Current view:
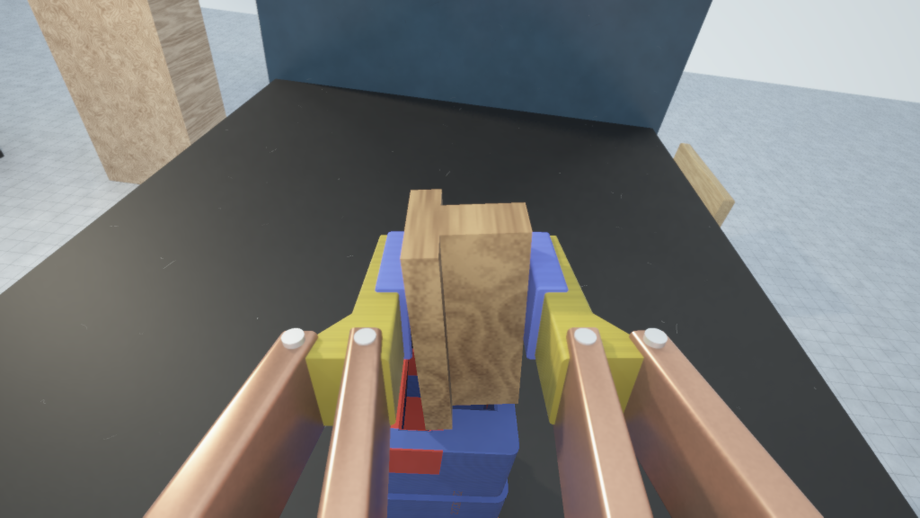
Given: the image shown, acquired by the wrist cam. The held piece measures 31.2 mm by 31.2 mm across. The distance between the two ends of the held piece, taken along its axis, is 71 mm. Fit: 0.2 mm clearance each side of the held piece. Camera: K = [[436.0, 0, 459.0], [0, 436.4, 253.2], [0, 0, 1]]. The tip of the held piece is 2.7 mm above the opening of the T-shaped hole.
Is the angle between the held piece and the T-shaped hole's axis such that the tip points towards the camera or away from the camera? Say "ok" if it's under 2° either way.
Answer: ok
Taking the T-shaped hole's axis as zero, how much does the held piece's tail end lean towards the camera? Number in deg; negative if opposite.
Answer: 0.0
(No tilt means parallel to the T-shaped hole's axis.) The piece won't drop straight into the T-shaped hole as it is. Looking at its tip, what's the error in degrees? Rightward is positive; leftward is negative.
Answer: +8.1°
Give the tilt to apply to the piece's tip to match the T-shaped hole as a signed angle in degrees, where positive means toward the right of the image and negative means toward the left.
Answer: -8.1°
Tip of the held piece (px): [471, 387]
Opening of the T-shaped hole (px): [449, 388]
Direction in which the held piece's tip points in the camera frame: [0.03, 0.79, 0.61]
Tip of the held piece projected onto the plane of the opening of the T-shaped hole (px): [471, 392]
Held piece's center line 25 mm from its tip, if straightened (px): [481, 342]
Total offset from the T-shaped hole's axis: 8 mm
